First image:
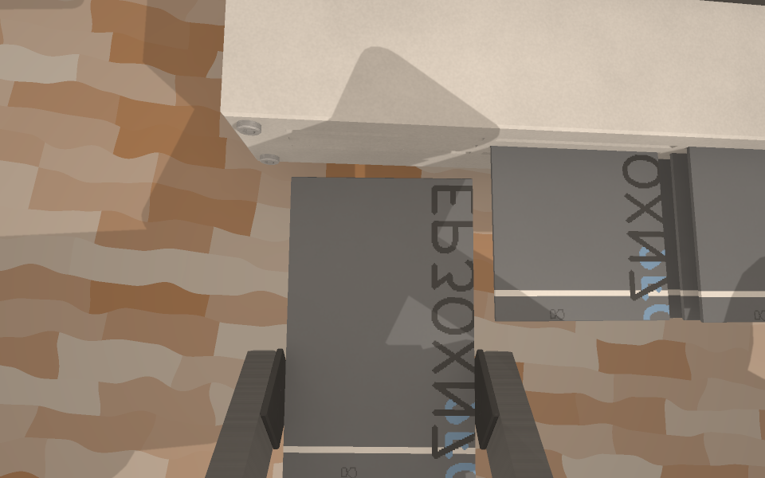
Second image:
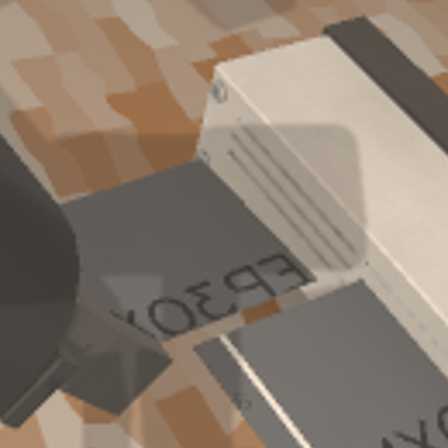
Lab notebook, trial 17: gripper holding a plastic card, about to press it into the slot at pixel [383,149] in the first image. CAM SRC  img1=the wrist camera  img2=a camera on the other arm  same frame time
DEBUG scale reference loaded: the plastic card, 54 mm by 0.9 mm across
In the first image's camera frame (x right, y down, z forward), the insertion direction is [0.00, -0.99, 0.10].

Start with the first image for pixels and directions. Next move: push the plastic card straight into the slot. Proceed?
No. Turn the plastic card 5.3 degrees clockwise, as seen from its tail end. Move the plastic card 3 mm away from the camera. Then guide it straight in.
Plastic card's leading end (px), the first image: (382, 177)
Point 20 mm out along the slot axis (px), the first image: (382, 213)
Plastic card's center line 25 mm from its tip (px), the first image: (381, 261)
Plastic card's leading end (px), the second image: (256, 216)
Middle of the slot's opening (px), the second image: (284, 214)
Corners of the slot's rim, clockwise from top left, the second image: (229, 148), (344, 280), (342, 286), (228, 153)
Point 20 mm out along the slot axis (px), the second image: (224, 235)
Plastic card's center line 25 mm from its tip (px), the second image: (177, 245)
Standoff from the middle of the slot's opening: 10 mm
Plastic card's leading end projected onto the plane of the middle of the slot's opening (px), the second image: (285, 206)
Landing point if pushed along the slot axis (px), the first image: (382, 146)
